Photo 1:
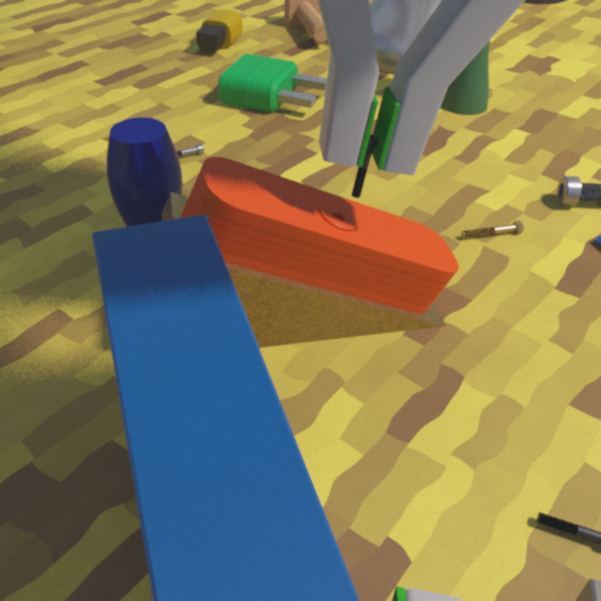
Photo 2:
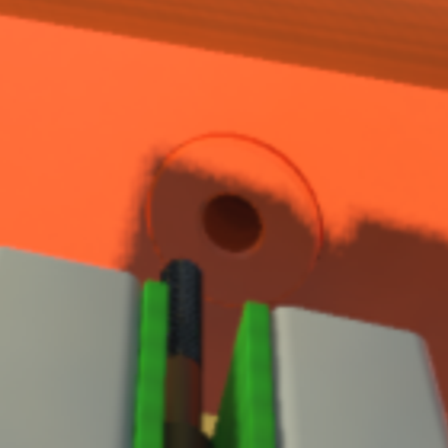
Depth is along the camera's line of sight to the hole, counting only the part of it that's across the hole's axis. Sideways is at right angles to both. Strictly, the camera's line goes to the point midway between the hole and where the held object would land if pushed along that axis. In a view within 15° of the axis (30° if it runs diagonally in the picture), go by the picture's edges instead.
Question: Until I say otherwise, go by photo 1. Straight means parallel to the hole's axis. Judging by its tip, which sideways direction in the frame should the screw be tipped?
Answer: Left

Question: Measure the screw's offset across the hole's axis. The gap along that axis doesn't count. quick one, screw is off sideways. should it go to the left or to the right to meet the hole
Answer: to the left

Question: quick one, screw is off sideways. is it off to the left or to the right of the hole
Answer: to the right
